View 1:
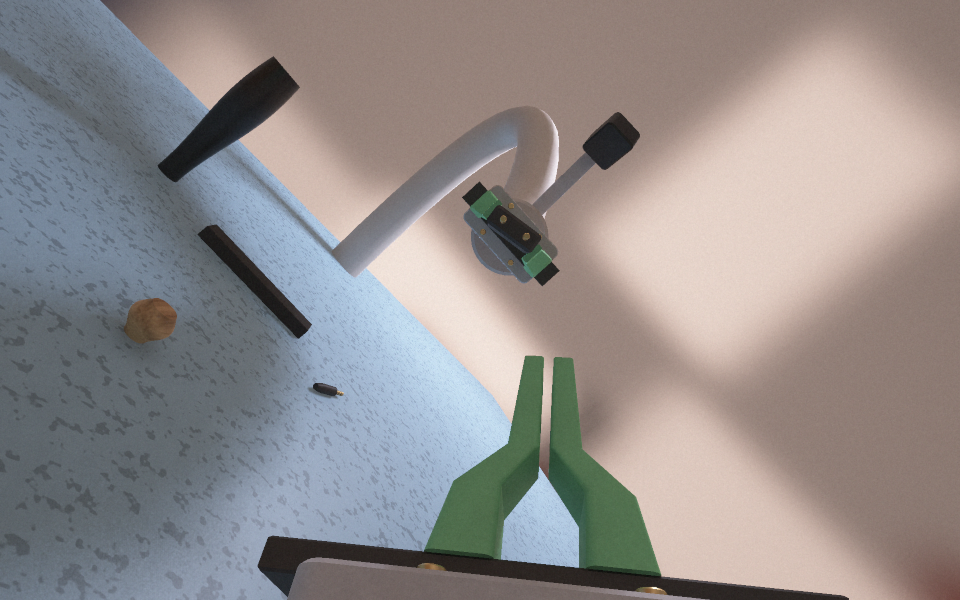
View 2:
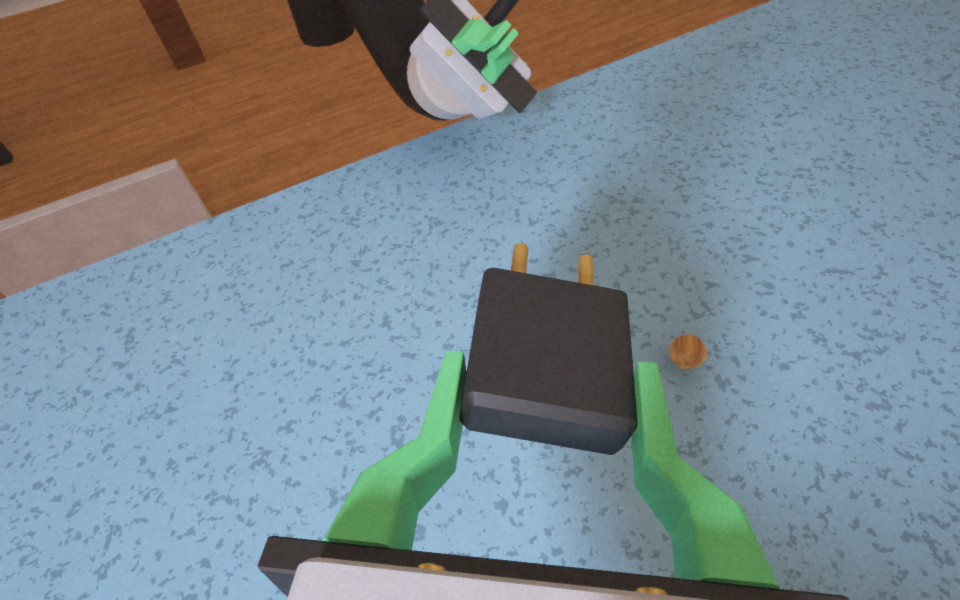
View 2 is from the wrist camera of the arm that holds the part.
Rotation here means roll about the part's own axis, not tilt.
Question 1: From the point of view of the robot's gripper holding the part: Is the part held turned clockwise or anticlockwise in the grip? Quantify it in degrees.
clockwise, 11 degrees

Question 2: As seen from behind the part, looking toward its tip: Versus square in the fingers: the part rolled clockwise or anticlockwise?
clockwise

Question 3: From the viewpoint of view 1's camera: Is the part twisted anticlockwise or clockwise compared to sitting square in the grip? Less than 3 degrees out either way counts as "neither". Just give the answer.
anticlockwise
